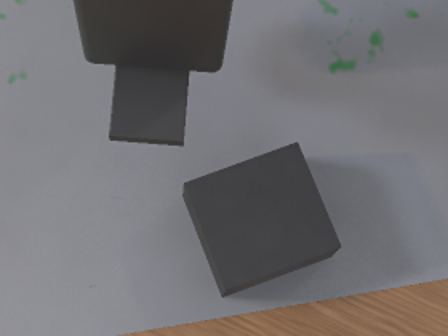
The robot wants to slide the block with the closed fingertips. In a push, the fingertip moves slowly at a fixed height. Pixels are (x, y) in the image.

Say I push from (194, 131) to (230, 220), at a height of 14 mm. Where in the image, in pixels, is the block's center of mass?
(259, 220)

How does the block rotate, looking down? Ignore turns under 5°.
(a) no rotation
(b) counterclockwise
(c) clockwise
b
